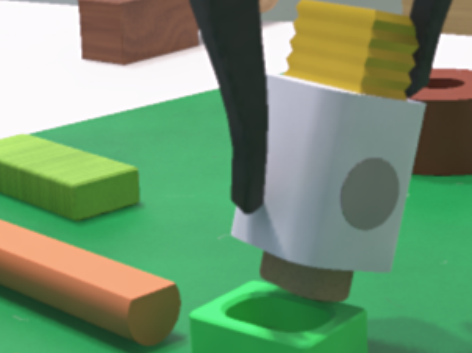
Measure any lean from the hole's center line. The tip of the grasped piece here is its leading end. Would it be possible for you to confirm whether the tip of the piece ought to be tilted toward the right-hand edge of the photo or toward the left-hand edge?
It ought to be tilted toward the right-hand edge.

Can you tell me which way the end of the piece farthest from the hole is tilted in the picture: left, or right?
Right

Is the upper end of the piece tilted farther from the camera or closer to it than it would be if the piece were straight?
farther

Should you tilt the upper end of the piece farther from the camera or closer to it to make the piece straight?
closer

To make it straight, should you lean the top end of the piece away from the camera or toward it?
toward

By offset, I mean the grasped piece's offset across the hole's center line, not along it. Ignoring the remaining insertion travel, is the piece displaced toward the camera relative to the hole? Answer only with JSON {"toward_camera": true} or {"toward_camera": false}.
{"toward_camera": false}

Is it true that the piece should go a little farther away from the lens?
No

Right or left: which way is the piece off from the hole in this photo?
It's off to the right.

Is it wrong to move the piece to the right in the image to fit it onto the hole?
Yes

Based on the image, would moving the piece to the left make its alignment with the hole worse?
No
